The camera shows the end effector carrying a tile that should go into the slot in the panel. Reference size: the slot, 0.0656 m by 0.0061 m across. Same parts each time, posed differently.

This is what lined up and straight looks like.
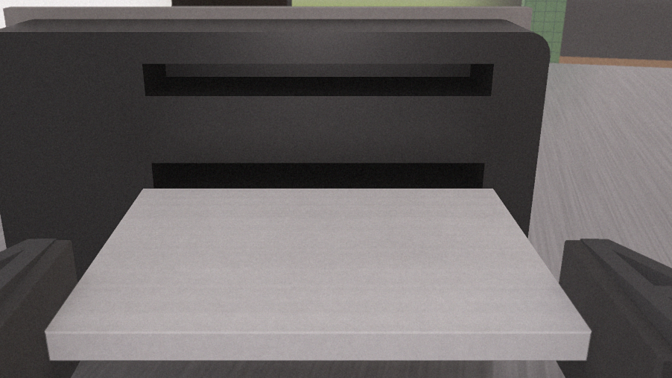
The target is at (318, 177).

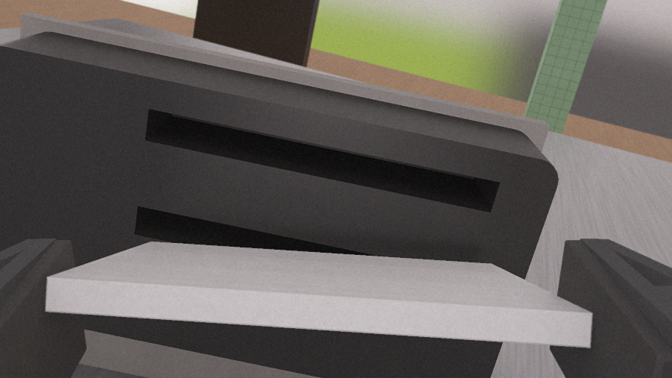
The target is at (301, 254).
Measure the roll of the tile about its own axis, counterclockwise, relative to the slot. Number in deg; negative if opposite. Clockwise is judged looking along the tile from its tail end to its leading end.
8

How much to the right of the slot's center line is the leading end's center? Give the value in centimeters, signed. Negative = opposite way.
0.37

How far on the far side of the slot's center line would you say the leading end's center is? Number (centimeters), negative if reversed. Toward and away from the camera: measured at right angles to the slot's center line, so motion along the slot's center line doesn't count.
-0.14

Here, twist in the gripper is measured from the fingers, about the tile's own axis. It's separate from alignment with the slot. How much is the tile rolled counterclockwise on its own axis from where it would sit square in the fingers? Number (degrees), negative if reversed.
-4
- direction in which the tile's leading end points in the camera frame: [0.01, 0.01, 1.00]

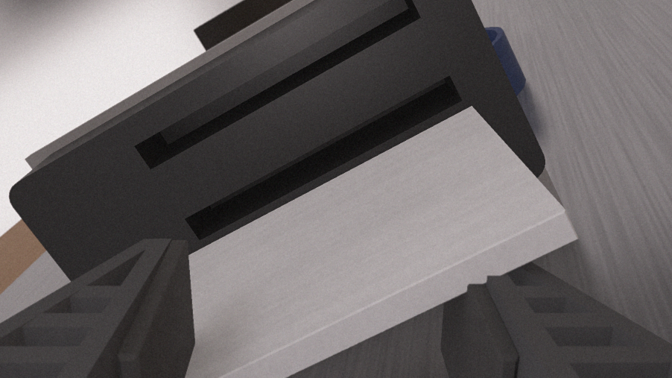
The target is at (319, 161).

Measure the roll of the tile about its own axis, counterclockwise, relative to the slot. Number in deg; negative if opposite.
0

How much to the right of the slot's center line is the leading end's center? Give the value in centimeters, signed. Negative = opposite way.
-0.03

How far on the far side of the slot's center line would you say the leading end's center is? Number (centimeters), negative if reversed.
-0.08

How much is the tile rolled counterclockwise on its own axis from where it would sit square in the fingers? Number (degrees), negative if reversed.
29
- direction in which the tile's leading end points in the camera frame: [0.00, -0.35, 0.94]

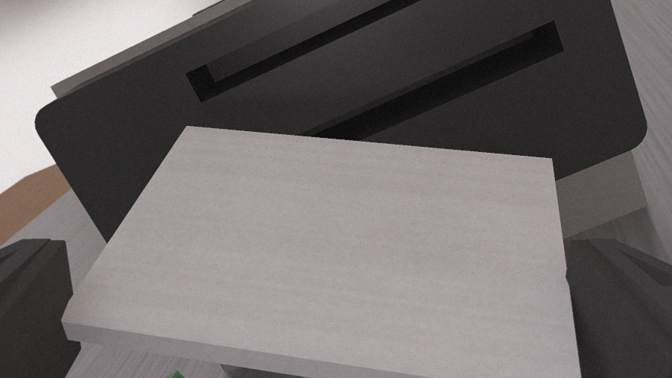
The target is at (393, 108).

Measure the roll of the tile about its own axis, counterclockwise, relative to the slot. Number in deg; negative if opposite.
-25

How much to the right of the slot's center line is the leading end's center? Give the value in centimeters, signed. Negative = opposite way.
-0.80

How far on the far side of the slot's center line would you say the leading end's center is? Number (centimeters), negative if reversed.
0.17

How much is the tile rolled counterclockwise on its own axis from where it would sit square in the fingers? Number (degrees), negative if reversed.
2
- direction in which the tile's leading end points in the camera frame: [0.20, -0.59, 0.78]
